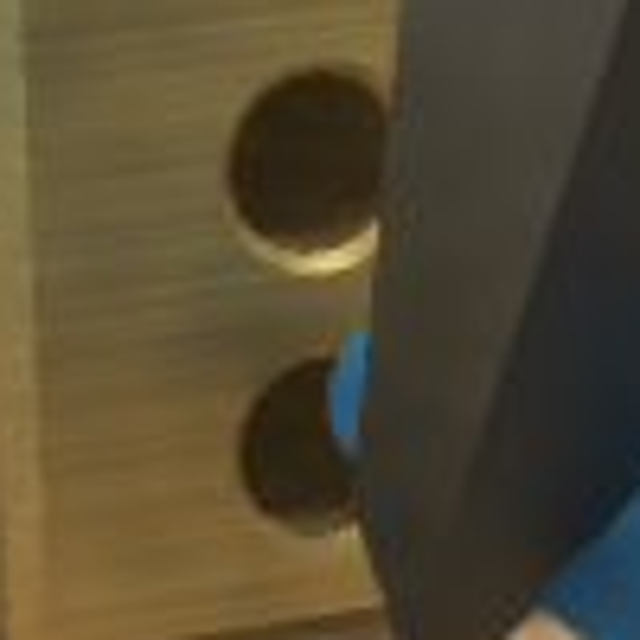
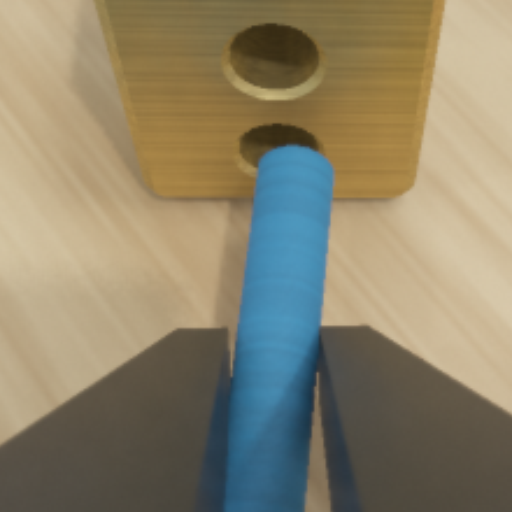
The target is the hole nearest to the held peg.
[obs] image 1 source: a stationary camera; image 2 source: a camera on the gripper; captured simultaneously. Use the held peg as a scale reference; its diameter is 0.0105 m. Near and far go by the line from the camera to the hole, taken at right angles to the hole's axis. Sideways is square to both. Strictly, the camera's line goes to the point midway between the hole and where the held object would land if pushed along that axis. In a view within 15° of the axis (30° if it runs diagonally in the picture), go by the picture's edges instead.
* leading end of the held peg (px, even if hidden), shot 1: (403, 389)
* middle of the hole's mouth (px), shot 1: (329, 450)
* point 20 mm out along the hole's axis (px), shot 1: (464, 531)
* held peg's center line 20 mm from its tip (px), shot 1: (514, 472)
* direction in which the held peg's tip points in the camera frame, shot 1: [-0.34, -0.19, 0.92]
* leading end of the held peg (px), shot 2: (296, 165)
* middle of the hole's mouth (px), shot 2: (279, 154)
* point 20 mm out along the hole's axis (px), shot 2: (278, 274)
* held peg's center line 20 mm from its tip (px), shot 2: (283, 291)
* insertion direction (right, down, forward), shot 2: [-0.03, -0.92, 0.40]
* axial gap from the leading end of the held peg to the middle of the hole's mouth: 5.6 mm
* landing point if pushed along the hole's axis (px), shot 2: (296, 132)
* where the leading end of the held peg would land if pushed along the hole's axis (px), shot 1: (366, 367)
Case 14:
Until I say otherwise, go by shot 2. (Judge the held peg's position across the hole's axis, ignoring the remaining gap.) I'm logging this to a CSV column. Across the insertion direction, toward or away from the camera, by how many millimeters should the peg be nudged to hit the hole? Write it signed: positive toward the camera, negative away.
-5.0
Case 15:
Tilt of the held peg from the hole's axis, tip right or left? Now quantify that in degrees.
right, 5°
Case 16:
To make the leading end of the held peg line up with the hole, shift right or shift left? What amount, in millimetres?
left, 2.5 mm
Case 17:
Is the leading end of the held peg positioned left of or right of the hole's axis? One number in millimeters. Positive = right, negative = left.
2.5
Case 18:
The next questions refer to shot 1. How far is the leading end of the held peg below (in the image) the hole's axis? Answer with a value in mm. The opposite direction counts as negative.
-5.6
